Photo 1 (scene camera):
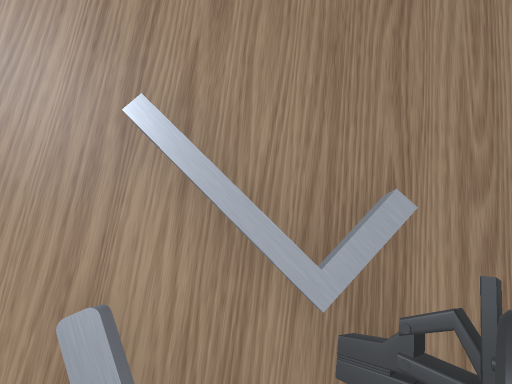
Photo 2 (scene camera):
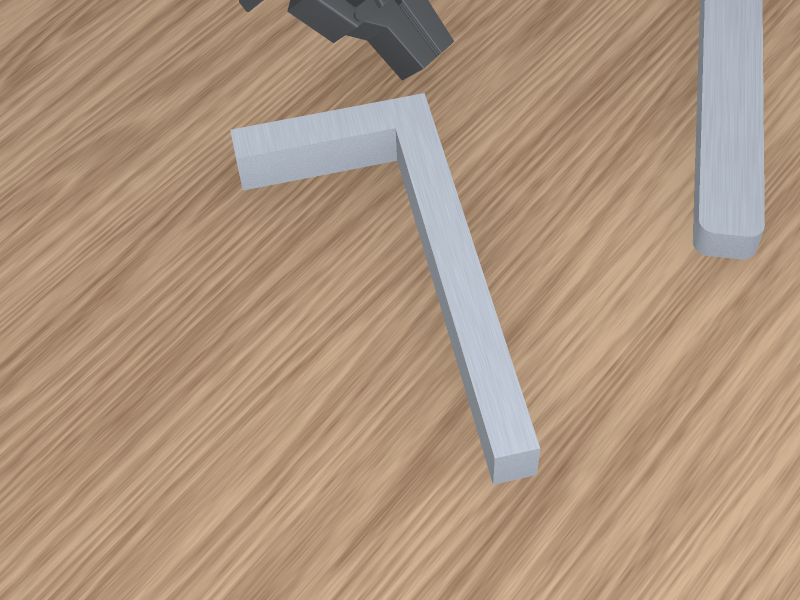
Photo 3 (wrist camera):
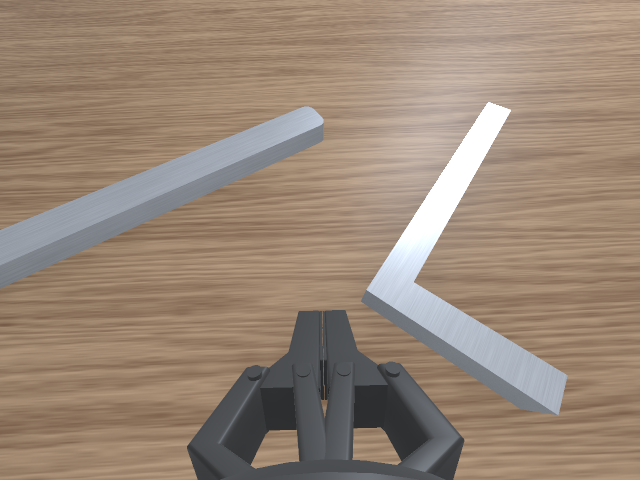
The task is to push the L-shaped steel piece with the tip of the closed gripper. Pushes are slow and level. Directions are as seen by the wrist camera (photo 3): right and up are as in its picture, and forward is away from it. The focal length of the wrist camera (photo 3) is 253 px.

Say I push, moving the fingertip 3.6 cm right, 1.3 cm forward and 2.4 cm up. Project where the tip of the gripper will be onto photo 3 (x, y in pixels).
(394, 271)

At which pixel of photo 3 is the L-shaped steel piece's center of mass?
(450, 226)

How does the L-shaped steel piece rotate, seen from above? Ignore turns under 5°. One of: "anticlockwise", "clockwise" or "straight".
straight

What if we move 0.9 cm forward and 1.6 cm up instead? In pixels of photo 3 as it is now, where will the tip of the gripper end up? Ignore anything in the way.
(322, 289)

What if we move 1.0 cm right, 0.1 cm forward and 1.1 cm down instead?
(345, 351)
